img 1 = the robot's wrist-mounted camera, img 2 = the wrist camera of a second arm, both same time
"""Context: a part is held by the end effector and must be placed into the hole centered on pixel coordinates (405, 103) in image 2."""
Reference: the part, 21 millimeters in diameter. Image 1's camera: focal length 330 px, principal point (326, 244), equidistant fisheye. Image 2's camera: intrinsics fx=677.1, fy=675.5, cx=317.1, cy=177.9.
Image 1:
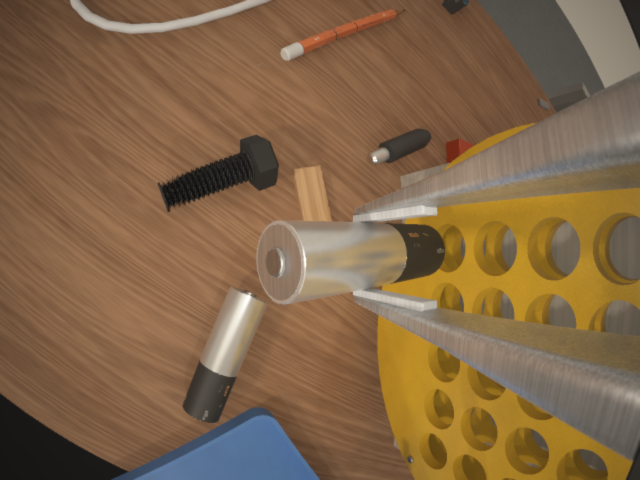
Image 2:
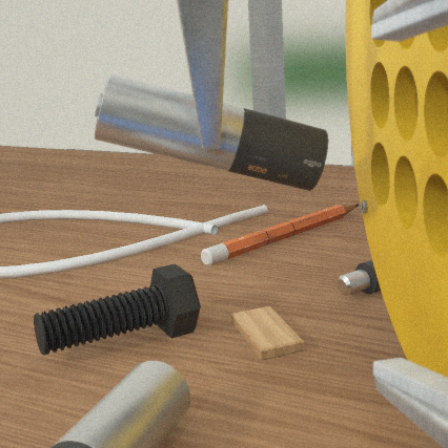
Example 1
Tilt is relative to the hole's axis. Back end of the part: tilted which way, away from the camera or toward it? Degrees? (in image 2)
Toward the camera, 5°
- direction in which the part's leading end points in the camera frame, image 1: [0.72, -0.03, 0.69]

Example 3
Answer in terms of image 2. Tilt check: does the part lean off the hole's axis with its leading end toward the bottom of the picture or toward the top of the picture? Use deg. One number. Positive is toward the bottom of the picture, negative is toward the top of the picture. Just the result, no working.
17

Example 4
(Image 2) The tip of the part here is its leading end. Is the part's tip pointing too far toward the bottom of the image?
Yes
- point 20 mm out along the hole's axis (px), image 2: (339, 107)
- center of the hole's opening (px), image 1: (492, 314)

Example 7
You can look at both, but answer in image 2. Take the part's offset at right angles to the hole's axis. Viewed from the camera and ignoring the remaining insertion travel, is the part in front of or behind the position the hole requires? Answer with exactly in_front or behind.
behind

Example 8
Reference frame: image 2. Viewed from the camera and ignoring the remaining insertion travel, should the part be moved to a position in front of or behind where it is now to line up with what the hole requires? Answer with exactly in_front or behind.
in_front
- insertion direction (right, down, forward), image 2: [0.98, -0.07, 0.19]
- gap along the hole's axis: 21.6 mm
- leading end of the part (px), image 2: (317, 160)
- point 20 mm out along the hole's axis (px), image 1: (460, 322)
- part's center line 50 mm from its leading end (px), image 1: (334, 258)
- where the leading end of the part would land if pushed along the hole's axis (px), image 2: (380, 156)
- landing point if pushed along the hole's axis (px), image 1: (457, 249)
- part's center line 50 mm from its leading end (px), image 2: (167, 122)
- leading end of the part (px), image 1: (422, 250)
